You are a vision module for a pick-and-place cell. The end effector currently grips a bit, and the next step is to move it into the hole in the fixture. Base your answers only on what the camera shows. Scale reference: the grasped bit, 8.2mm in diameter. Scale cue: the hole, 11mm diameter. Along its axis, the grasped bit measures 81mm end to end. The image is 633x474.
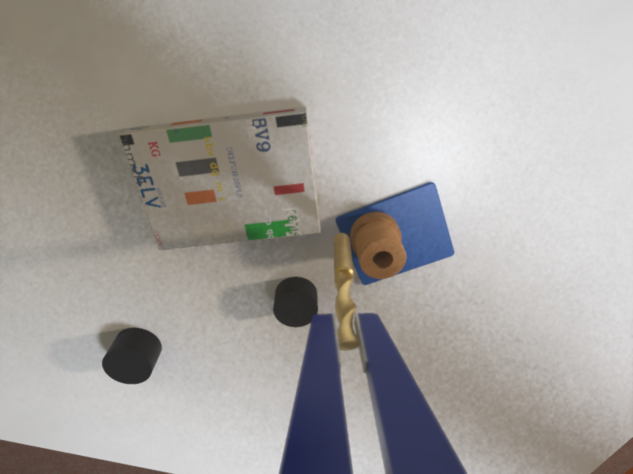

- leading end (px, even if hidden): (341, 239)
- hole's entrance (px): (382, 260)
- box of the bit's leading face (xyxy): [335, 233, 348, 245]
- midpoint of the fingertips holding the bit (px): (344, 318)
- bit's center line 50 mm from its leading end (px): (345, 293)
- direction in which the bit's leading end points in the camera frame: [0.03, -0.41, 0.91]
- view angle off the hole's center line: 33°
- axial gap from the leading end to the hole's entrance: 1.7 mm
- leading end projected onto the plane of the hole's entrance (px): (341, 238)
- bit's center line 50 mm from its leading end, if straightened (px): (351, 299)

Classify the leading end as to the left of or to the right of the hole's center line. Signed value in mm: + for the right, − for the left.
-18.2

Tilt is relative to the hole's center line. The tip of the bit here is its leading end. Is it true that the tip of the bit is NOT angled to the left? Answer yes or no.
yes

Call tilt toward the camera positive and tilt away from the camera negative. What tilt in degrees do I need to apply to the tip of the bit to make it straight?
+4°

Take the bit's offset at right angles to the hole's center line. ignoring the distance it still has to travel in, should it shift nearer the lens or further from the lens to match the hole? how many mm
further from the lens, 18.7 mm
